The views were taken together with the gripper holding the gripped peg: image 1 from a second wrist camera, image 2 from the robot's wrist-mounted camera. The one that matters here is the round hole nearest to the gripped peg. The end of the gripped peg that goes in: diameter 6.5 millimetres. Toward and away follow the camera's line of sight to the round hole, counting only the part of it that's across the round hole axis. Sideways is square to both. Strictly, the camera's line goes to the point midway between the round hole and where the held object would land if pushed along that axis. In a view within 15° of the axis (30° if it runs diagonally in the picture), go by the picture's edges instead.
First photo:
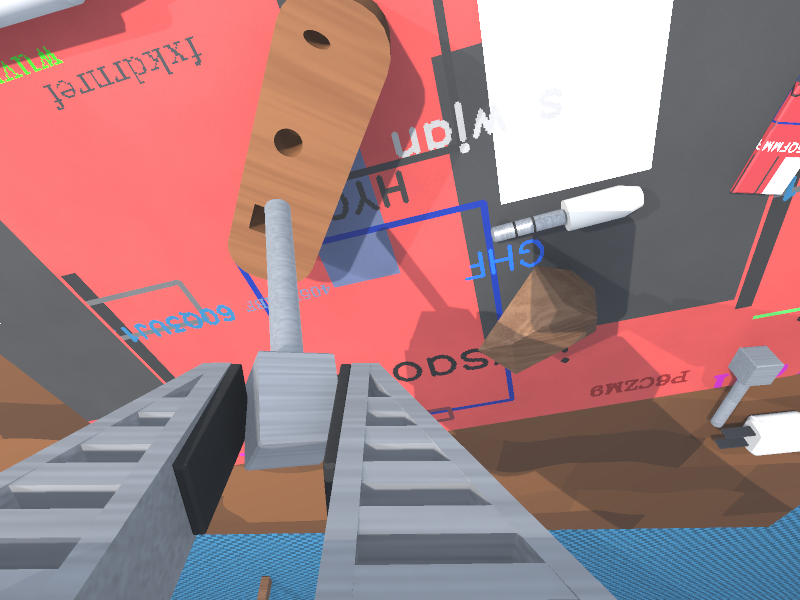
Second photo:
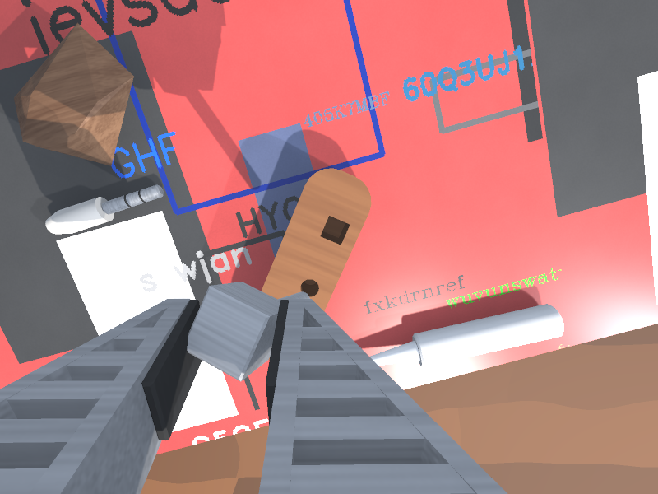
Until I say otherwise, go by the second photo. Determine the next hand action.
Swing the gripped peg's tail end 12.8° right and 13.2° away from the camera, pivoting on its tip. Move the gripped peg 2.6 mm right and 5.2 mm away from the camera. Then guide it straight in.
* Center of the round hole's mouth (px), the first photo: (288, 143)
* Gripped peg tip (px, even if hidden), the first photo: (277, 207)
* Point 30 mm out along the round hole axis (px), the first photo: (266, 185)
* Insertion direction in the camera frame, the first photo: [-0.02, -0.65, 0.76]
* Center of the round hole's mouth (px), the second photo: (309, 288)
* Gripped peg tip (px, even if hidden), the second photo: (302, 300)
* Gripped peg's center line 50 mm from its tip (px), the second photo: (251, 321)
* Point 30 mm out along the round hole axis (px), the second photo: (307, 312)
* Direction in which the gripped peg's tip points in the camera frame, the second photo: [0.17, 0.05, 0.98]
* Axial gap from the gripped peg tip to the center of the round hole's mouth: 31.0 mm
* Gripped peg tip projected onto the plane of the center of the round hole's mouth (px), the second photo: (305, 276)
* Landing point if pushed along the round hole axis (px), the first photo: (297, 160)

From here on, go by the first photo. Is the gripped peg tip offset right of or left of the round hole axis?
Right

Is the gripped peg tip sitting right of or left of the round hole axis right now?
Right
